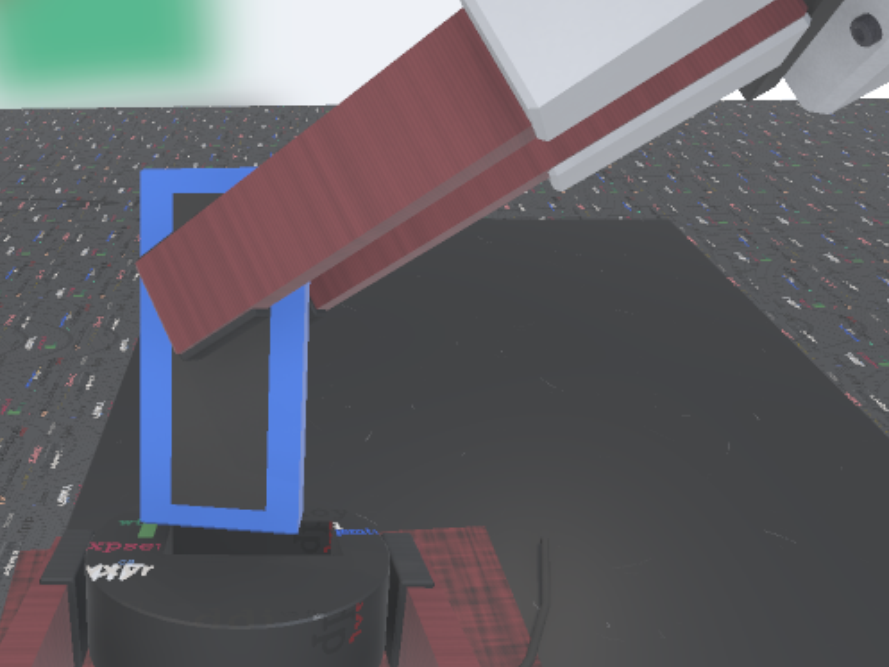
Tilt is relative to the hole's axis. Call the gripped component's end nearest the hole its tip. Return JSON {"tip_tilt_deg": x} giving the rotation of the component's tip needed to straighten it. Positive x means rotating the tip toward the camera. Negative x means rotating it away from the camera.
{"tip_tilt_deg": -4}
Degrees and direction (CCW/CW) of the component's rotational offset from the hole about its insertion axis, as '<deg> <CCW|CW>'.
10 CW
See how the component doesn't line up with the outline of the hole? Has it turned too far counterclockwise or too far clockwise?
clockwise
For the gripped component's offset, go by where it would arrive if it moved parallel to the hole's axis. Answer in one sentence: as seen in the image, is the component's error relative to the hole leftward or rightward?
Its error is leftward.
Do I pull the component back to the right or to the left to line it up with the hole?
right
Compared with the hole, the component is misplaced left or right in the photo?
Left
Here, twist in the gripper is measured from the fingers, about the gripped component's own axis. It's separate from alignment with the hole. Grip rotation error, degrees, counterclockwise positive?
+20°
